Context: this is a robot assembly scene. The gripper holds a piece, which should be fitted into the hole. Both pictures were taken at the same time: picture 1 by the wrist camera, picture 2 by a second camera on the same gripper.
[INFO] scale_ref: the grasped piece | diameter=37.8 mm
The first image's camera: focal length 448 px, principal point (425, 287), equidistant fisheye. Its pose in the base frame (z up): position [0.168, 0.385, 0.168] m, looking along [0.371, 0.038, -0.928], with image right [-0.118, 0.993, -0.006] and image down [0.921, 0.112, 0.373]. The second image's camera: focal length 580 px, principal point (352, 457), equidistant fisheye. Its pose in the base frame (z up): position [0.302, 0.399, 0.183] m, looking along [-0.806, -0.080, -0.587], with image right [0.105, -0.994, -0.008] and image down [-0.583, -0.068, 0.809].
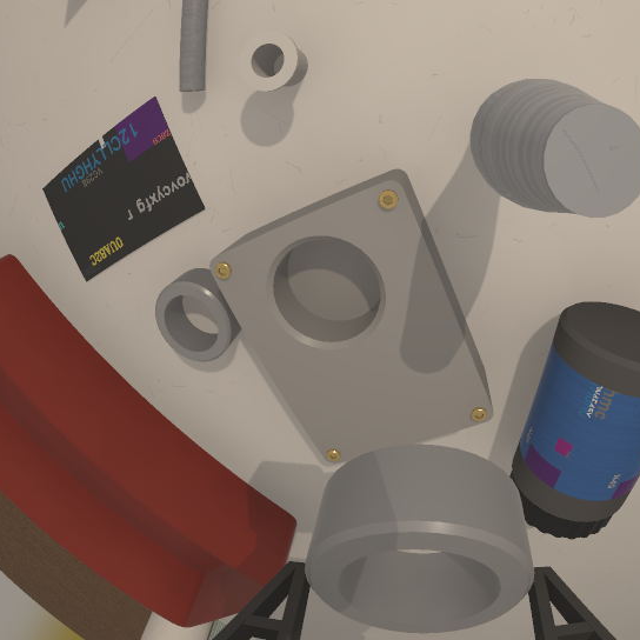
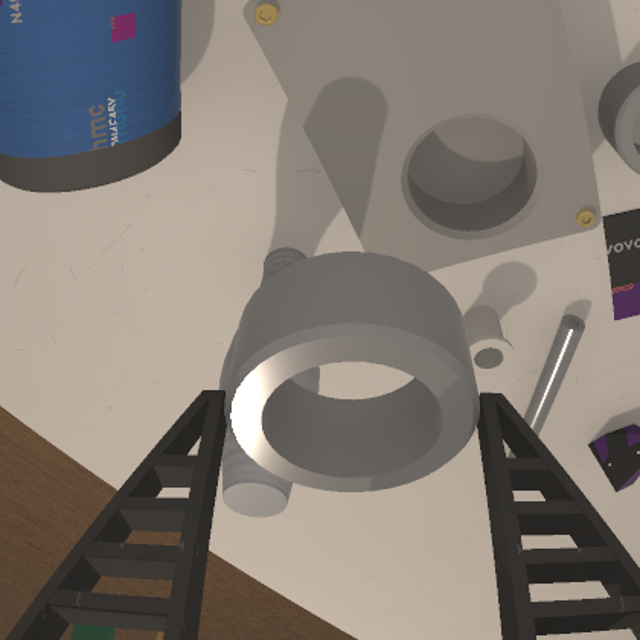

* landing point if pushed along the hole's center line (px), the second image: (354, 146)
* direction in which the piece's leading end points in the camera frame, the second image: [0.00, -0.81, 0.59]
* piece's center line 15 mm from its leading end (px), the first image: (419, 581)
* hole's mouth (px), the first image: (324, 295)
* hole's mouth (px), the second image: (474, 180)
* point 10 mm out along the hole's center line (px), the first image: (317, 307)
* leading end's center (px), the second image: (351, 346)
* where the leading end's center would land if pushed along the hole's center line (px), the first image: (424, 322)
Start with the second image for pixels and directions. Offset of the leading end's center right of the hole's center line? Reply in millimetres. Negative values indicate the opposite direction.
-31.3
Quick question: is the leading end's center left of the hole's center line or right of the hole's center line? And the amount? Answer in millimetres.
left, 31.3 mm
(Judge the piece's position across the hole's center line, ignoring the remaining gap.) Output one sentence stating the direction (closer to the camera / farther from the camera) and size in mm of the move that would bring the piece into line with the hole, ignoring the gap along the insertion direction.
Move it 17.1 mm farther from the camera.
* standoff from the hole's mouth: 82.4 mm
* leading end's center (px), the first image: (421, 515)
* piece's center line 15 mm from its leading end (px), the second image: (352, 415)
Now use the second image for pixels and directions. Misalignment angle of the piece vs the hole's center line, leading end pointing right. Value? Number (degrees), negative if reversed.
-0.6
